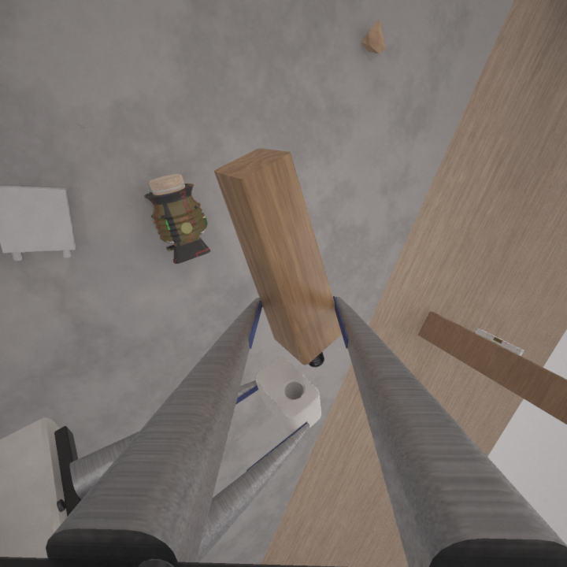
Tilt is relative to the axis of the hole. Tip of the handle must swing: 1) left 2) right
1

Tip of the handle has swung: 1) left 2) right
2

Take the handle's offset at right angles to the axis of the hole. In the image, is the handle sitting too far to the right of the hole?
Yes

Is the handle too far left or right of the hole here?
right

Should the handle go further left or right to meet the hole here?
left

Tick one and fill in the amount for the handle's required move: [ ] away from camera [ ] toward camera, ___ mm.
Toward camera, 8.2 mm

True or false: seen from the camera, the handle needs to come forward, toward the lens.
True

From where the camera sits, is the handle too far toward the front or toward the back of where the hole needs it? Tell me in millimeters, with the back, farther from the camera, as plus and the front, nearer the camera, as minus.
+8.2 mm
